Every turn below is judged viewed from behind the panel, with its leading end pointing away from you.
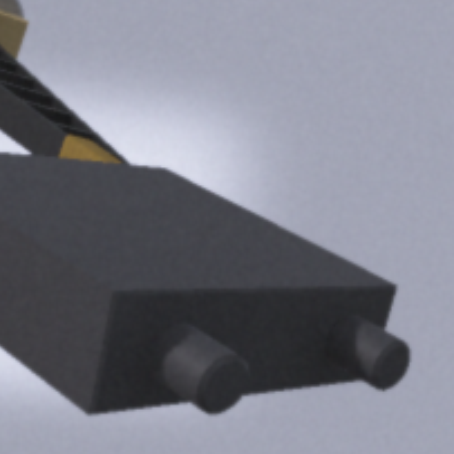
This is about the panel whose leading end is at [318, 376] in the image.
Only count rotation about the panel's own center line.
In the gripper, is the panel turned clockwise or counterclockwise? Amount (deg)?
clockwise, 7°
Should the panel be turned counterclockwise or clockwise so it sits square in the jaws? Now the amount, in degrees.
counterclockwise, 7°
